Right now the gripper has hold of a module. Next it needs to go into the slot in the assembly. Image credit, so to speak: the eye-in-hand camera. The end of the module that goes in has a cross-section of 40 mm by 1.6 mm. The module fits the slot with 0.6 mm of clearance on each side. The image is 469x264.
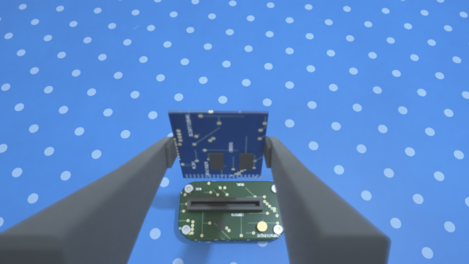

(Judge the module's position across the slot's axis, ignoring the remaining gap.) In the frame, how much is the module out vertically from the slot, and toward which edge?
6 mm, toward the top edge
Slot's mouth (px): x=225, y=203
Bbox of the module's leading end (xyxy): [183, 175, 260, 178]
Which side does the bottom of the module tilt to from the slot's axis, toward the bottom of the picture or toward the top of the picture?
Down
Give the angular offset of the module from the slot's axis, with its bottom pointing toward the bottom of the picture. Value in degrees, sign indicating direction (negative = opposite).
13
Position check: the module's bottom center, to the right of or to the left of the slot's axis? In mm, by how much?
0 mm
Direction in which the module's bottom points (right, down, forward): [-0.01, 0.62, 0.79]
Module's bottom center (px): x=222, y=177
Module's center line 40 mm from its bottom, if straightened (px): x=217, y=145
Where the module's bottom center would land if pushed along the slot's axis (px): x=224, y=194
